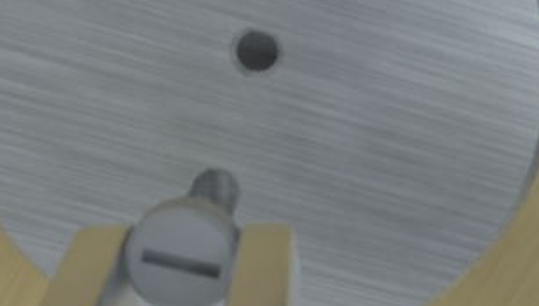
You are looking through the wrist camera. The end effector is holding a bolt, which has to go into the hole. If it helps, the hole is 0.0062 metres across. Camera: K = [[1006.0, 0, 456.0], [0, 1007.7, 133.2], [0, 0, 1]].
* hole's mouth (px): (256, 52)
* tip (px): (216, 189)
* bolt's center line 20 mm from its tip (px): (181, 262)
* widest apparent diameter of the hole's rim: 42 px
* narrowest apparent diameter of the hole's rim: 40 px
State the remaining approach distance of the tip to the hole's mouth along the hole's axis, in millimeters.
Can't tell exactly from nearly end-on: probably 37 to 53 mm. A side view would help.
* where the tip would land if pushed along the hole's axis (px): (275, 84)
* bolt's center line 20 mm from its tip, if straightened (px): (173, 267)
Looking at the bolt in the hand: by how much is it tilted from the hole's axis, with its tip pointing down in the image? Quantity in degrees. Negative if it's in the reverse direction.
1
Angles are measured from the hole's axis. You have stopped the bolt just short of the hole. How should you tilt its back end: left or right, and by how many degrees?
Left, 2°
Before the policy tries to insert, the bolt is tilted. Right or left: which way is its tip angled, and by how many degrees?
Left, 2 degrees
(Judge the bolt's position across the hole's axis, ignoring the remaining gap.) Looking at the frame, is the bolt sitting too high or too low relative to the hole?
Too low
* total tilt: 2°
